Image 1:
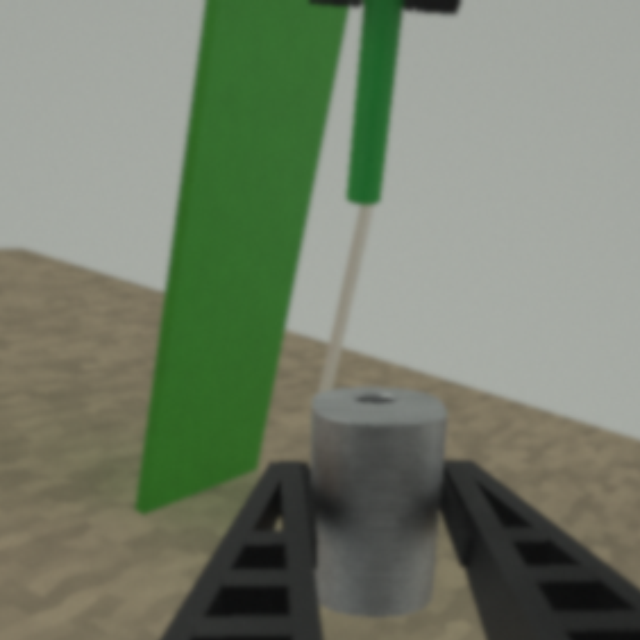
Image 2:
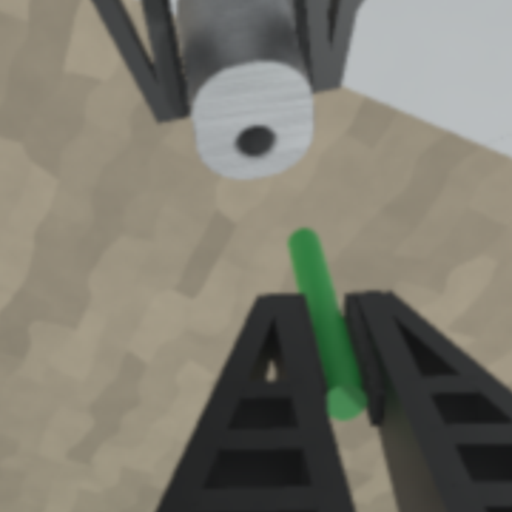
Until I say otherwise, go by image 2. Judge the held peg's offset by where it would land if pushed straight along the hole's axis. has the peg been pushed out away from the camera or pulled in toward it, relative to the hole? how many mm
pulled in toward the camera, 3.2 mm

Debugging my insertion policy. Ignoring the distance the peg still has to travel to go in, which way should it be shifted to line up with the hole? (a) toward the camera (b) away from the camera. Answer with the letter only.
b

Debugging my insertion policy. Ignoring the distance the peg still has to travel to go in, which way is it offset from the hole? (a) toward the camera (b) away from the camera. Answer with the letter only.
a

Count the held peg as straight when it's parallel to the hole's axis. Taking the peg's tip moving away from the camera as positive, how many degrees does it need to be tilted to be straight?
-20°

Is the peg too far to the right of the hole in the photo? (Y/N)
Y
